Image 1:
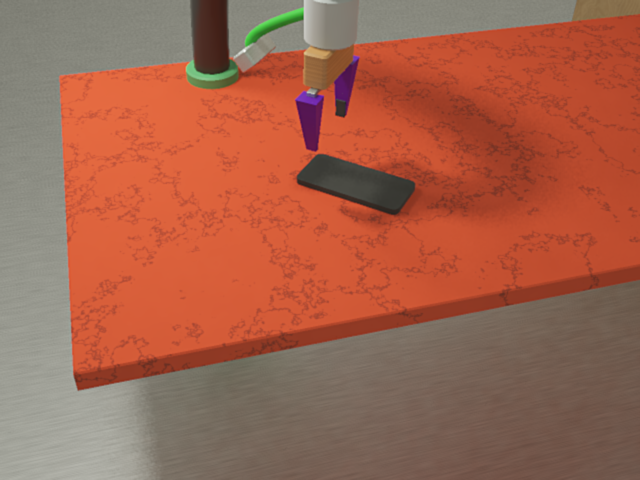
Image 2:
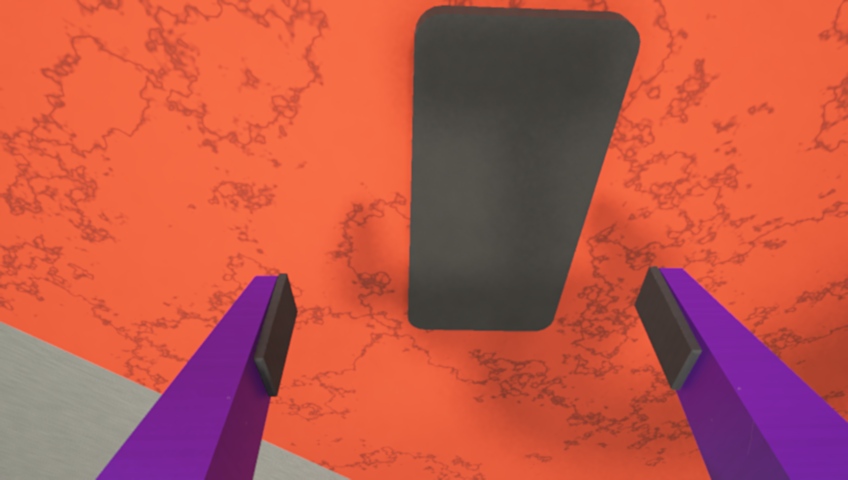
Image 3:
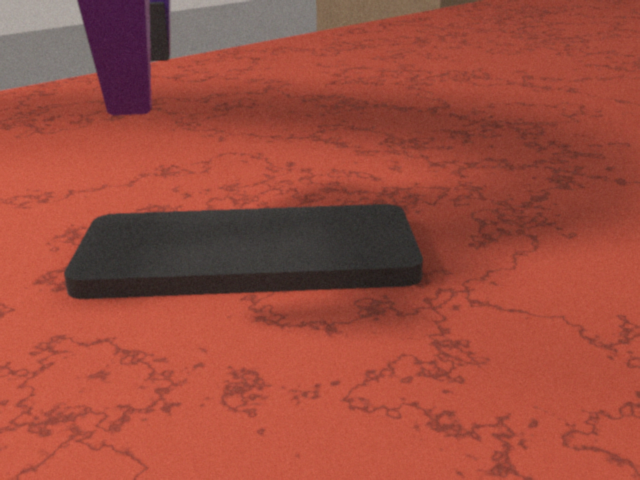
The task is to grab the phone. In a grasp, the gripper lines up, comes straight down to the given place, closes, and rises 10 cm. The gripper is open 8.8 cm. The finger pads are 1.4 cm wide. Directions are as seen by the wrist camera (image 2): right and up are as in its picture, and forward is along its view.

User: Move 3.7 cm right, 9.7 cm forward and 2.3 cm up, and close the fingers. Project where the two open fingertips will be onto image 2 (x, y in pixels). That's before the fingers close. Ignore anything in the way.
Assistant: (433, 218) and (629, 214)

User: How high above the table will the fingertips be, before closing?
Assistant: 0.2 cm

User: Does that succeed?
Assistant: No.

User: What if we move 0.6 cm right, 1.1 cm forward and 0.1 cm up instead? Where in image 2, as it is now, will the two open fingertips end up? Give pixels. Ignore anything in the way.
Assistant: (324, 284) and (644, 278)

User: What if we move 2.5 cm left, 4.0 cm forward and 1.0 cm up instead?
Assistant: (250, 248) and (513, 243)

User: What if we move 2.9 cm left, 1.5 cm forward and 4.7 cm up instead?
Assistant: (205, 122) and (514, 115)
